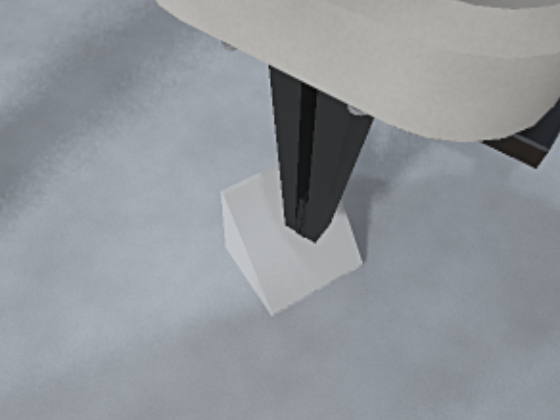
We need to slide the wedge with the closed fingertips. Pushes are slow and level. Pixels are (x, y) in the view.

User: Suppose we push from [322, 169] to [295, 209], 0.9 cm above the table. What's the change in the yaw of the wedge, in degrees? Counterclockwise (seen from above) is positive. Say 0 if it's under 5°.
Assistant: 0
